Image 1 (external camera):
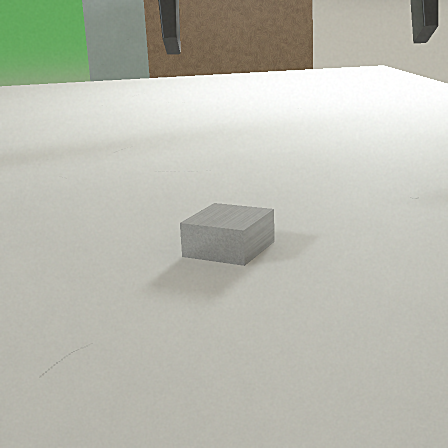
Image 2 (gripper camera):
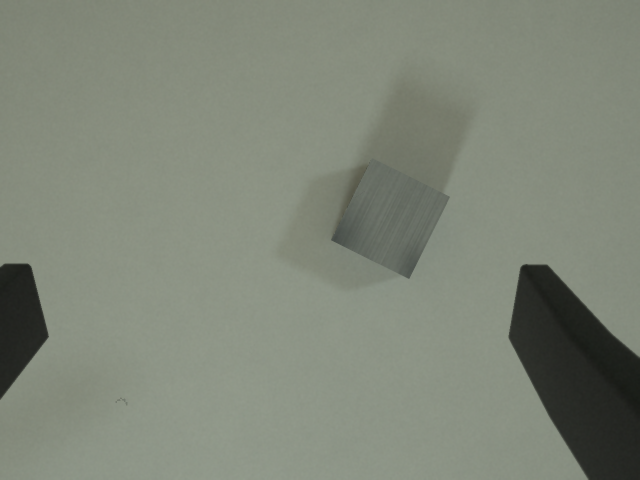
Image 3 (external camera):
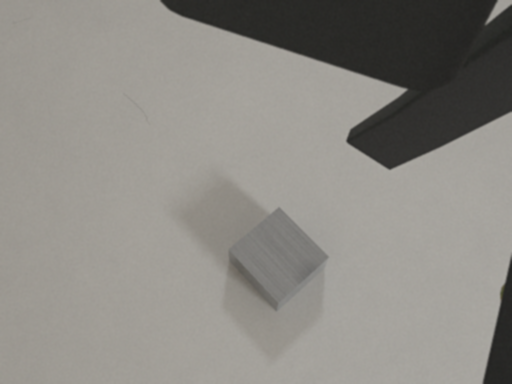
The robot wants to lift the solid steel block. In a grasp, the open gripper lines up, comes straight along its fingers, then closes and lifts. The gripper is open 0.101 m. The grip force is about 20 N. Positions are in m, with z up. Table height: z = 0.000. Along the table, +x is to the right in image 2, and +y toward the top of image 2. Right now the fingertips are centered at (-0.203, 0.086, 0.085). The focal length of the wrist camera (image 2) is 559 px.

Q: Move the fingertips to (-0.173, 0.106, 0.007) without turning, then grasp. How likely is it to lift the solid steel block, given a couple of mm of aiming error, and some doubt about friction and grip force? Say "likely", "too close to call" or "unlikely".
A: likely

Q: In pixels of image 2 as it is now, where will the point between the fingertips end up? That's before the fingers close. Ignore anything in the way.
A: (381, 221)
